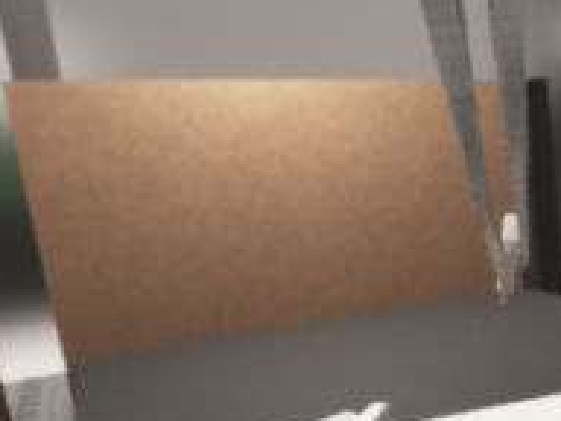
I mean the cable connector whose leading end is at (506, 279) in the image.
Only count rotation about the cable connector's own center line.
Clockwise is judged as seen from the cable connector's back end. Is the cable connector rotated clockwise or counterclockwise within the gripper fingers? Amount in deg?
counterclockwise, 14.2°
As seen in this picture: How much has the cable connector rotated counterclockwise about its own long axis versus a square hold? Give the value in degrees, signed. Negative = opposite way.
-14.2
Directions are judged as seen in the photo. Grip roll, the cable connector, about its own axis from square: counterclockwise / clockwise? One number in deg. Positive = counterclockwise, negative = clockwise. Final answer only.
-14.2
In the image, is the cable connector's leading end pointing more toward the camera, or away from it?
toward
